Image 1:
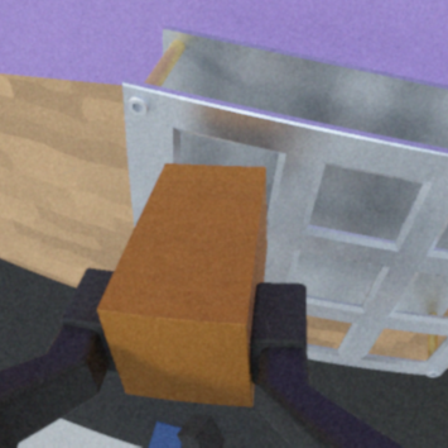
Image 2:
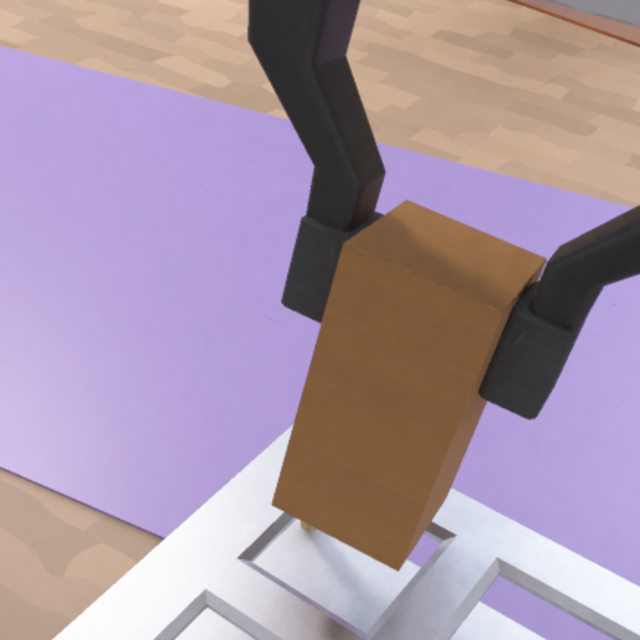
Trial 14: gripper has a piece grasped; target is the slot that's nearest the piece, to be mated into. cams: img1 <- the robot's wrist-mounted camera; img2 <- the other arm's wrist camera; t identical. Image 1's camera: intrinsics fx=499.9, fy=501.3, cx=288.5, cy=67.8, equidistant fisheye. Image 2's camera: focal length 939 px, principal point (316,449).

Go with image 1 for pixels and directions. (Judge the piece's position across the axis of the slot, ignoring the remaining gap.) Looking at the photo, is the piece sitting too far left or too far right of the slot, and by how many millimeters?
Too far right, 0.7 mm
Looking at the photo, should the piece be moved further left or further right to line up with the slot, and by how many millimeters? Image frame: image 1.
Further left, 0.7 mm
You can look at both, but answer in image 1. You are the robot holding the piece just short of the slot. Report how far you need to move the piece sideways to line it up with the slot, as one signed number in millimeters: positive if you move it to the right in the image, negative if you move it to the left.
-0.7 mm
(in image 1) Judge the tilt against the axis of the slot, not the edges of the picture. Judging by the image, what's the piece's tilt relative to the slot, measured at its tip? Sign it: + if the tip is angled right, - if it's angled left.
-3°
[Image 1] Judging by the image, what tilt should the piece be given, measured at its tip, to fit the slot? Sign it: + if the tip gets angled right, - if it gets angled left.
3°
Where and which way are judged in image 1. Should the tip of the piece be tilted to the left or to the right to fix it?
The tip should be tilted to the right.
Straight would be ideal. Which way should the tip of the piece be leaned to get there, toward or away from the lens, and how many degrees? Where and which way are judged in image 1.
Toward the lens, 15°
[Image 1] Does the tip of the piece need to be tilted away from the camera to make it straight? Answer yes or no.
no
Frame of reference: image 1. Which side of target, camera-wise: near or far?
Near.
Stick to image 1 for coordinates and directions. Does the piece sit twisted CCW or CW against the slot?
It sits twisted 9° CCW.
